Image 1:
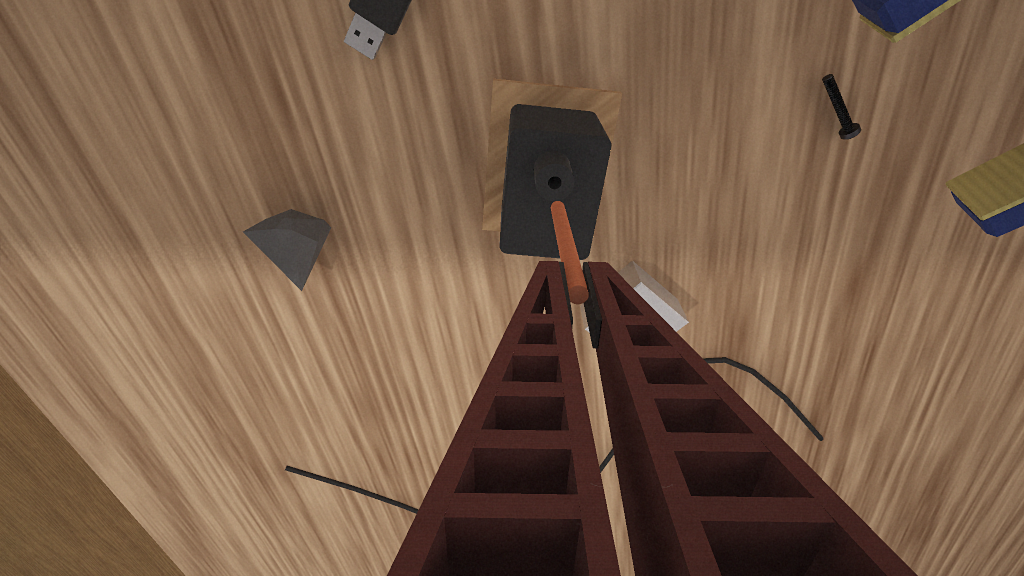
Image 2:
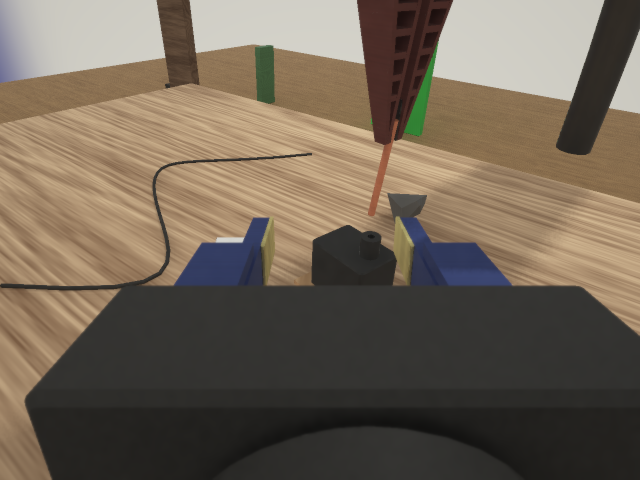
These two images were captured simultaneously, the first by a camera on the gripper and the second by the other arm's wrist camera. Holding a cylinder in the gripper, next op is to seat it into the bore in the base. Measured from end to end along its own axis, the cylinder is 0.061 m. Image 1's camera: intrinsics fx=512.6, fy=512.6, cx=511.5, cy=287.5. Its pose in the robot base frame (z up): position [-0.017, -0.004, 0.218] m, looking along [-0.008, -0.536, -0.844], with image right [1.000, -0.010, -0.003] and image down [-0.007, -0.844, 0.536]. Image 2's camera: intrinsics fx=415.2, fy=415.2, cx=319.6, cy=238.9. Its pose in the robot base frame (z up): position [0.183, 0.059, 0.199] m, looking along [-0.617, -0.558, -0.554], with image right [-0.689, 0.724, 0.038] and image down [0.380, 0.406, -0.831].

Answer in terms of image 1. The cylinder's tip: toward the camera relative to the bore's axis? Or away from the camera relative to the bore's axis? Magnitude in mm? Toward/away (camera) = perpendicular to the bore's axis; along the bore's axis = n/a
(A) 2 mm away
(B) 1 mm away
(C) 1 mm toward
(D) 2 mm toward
A
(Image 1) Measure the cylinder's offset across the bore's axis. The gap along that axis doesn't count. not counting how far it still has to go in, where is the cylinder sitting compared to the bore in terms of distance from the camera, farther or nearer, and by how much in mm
farther, 2 mm
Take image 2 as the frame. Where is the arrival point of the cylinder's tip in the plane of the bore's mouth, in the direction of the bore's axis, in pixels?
[368, 235]
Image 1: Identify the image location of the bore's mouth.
[554, 182]
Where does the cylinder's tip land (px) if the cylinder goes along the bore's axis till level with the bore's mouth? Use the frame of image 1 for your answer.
[554, 189]
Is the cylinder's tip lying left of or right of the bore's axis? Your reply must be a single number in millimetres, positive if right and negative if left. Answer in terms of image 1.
-1
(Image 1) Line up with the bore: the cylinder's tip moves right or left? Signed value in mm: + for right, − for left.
1
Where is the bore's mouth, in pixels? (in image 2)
[371, 236]
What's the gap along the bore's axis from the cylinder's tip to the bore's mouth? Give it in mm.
15 mm
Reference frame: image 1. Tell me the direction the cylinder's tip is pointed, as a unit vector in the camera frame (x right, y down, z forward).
[0.01, -0.43, 0.90]
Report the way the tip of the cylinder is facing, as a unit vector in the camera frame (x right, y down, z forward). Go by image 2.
[-0.13, 0.78, 0.61]
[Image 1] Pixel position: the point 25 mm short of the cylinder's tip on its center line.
[564, 234]
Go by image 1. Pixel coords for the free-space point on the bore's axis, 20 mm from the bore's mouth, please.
[559, 206]
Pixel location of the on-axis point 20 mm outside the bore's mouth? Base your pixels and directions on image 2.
[374, 209]
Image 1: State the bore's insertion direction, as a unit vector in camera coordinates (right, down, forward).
[0.00, -0.54, 0.84]
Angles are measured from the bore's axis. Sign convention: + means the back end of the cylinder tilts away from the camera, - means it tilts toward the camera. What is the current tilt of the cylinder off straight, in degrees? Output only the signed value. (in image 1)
-7
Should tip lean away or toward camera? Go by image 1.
toward
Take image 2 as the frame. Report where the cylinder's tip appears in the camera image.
[371, 214]
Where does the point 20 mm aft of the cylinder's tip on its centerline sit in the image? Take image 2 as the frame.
[378, 186]
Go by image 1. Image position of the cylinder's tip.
[557, 207]
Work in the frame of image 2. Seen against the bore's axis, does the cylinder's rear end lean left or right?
Right
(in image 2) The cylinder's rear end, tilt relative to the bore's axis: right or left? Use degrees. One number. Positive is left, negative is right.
-6
